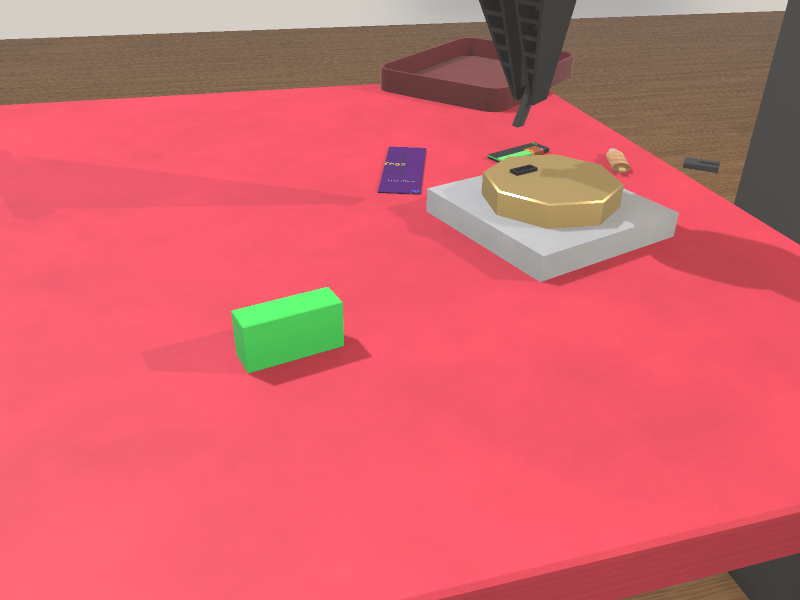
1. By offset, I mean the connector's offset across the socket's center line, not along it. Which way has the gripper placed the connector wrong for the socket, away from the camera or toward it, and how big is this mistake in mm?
Away from the camera, 4.0 mm.
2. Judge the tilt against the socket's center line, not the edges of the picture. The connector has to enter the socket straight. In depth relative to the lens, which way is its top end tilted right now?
Away from the lens
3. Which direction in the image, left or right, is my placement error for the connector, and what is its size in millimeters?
Left, 6.8 mm
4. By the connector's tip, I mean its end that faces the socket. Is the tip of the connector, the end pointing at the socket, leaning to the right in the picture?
No
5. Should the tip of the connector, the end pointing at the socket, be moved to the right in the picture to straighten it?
Yes
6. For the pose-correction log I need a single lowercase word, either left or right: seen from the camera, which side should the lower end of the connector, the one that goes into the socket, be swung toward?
right
